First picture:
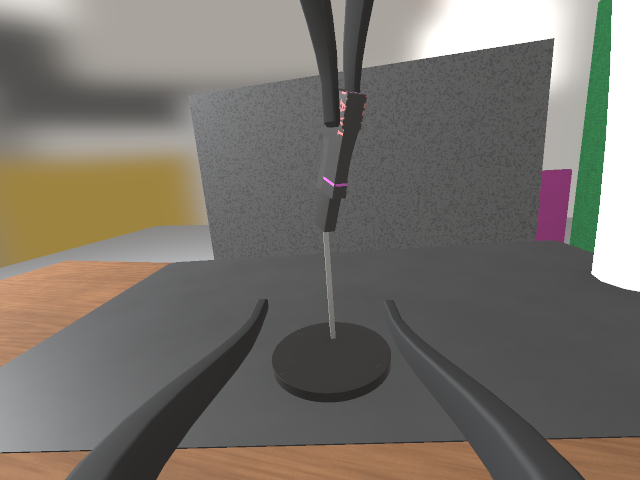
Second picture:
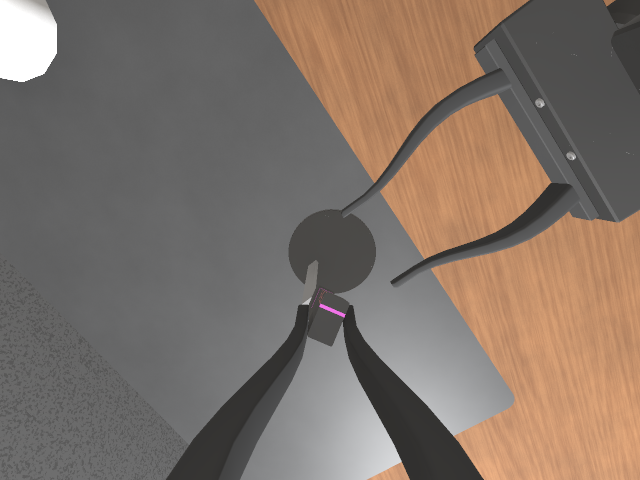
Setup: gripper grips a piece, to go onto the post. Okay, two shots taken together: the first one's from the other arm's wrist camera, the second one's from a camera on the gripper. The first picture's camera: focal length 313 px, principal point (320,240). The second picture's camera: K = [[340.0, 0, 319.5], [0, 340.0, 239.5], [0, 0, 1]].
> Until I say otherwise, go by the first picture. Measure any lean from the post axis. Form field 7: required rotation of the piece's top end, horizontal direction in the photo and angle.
Left, 12°
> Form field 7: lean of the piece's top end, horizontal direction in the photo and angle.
Right, 12°
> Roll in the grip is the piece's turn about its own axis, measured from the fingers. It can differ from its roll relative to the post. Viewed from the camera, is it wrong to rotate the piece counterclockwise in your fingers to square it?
No
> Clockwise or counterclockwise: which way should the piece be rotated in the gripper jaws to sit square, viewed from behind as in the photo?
Counterclockwise
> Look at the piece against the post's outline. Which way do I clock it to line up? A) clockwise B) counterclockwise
A
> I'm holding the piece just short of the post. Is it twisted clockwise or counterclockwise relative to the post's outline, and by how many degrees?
Counterclockwise, 26 degrees.
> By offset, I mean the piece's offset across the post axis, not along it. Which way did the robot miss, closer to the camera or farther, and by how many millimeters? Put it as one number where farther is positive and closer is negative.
-6.7 mm
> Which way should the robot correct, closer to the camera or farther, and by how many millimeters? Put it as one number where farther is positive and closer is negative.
+6.7 mm
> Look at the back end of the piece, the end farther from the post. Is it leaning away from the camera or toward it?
Toward it
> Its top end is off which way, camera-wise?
Toward the camera.
